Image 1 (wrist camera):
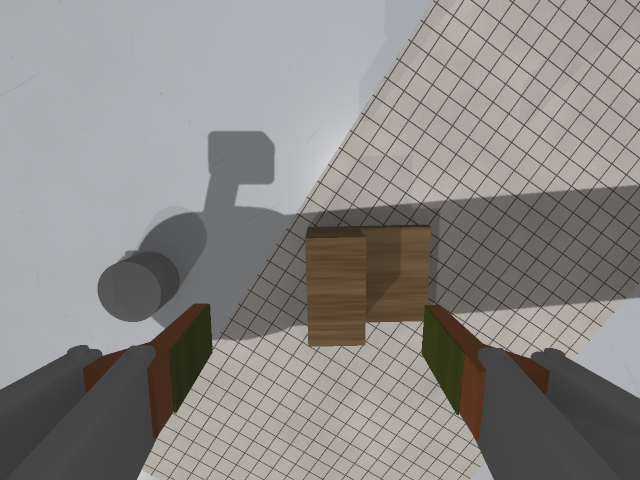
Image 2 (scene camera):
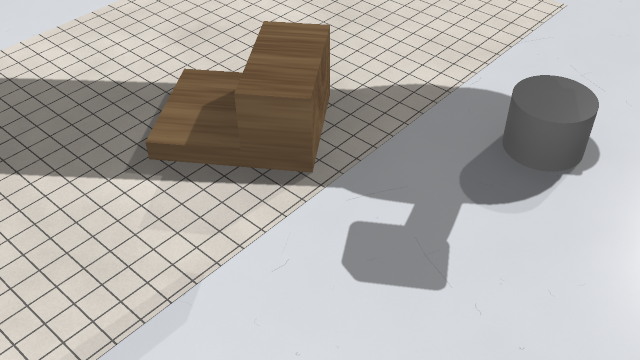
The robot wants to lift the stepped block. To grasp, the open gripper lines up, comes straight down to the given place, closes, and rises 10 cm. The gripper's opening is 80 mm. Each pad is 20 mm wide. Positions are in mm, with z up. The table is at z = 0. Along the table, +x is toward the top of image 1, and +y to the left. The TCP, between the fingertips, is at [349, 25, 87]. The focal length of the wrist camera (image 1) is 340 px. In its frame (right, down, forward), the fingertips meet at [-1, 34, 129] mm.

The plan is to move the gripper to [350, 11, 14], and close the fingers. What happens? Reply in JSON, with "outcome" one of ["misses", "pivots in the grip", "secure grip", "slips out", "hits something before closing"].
{"outcome": "secure grip"}

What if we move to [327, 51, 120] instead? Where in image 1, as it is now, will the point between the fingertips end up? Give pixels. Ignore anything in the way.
[229, 449]

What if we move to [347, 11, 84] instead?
[353, 331]

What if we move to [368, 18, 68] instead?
[332, 268]

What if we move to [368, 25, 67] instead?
[317, 267]

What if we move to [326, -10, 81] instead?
[403, 376]

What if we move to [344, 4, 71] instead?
[365, 324]

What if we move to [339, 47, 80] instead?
[261, 343]

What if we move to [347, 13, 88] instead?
[347, 336]
